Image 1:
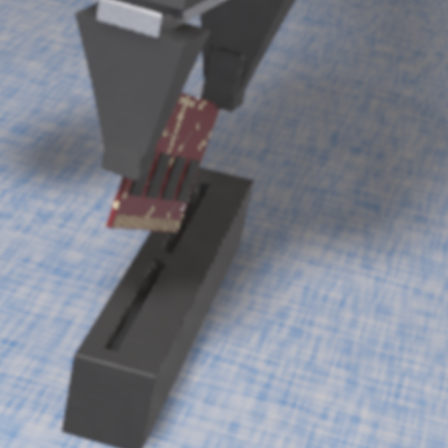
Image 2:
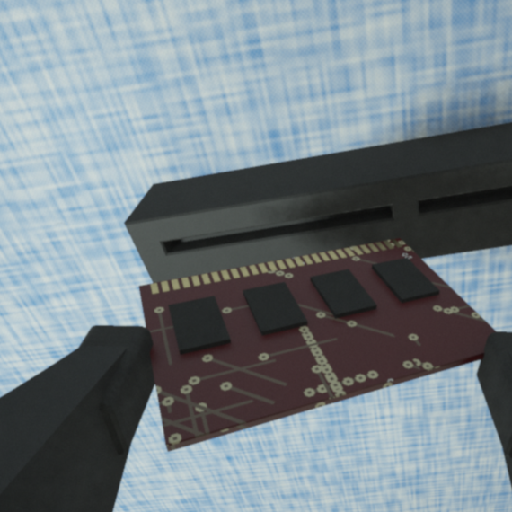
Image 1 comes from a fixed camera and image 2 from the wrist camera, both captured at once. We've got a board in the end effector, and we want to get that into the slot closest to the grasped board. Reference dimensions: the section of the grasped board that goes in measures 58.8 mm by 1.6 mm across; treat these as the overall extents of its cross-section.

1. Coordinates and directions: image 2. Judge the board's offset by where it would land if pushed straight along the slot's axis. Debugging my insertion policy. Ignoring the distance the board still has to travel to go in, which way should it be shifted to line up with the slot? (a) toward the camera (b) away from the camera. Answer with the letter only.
b
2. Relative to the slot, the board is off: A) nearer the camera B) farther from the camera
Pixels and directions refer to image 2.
A
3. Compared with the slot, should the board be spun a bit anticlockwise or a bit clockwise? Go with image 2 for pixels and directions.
anticlockwise
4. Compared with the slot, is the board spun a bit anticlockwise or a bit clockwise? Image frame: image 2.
clockwise
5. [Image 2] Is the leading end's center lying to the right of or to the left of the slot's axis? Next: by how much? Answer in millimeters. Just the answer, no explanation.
2.4 mm right
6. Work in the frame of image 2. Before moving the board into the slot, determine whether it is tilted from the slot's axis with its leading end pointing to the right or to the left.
Left
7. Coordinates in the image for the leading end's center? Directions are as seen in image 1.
[143, 229]
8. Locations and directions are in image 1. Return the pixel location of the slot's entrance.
[137, 302]
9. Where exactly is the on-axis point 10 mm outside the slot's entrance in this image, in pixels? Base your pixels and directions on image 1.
[142, 272]
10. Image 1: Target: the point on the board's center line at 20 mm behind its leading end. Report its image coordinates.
[165, 164]
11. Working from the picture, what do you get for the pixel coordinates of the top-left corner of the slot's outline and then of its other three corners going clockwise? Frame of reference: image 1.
[156, 259], [166, 261], [116, 350], [104, 347]
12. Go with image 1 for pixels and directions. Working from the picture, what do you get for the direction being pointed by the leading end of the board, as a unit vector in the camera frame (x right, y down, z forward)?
[-0.32, 0.93, 0.19]
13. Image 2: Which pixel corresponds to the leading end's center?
[280, 262]
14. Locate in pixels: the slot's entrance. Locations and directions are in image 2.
[275, 230]
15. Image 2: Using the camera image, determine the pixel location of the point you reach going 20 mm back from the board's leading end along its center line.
[313, 315]
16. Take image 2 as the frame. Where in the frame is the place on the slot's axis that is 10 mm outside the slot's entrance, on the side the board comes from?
[272, 249]
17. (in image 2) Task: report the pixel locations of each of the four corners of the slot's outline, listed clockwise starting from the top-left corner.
[161, 242], [391, 205], [393, 218], [167, 254]
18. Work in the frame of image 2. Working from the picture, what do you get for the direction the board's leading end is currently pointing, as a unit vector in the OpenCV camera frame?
[-0.38, -0.60, 0.70]
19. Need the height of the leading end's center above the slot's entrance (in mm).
21.8
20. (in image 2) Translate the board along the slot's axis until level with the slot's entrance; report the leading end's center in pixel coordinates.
[287, 218]
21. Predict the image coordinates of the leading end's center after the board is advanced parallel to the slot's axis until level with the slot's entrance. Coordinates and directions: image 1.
[131, 294]
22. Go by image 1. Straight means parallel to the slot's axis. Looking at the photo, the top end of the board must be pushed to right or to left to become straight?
left
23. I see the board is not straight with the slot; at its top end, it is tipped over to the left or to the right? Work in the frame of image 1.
It is tipped to the right.
